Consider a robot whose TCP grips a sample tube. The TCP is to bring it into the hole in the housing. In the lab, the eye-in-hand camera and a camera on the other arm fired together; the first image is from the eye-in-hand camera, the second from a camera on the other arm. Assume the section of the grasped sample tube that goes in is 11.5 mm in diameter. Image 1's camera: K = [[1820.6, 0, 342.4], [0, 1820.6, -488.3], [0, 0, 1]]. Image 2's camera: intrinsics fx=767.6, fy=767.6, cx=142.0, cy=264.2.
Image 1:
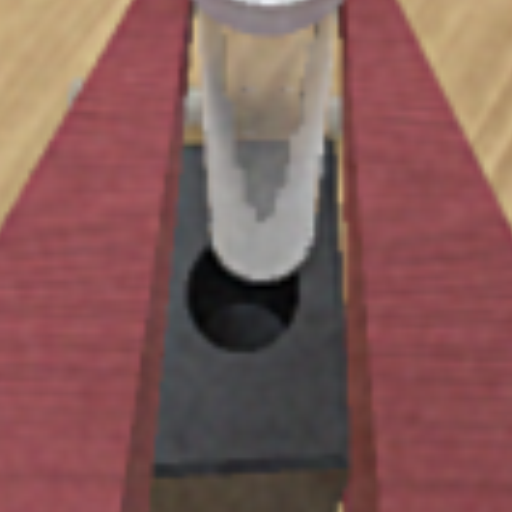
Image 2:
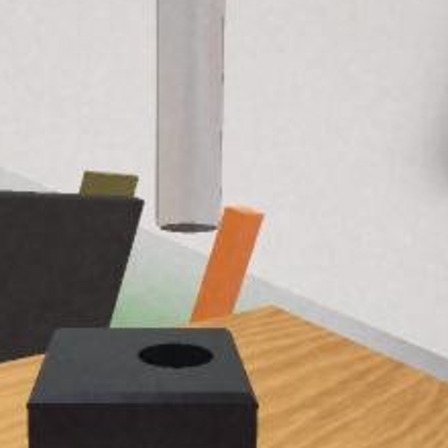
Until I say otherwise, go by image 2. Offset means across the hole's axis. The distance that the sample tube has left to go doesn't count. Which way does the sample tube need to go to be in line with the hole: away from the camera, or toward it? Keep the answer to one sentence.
It needs to go toward the camera.

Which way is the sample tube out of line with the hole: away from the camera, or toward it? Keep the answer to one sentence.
It is out of line away from the camera.

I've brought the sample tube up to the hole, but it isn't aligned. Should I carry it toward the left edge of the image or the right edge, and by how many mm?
The left edge, 2.1 mm

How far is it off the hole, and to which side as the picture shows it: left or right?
2.1 mm to the right
